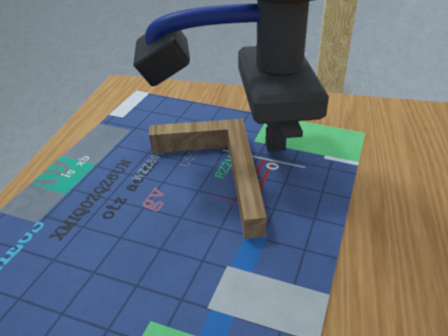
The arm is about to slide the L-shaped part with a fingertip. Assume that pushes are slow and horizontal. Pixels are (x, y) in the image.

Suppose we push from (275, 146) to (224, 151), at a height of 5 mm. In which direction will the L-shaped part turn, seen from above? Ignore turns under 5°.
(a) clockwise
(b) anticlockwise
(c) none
b
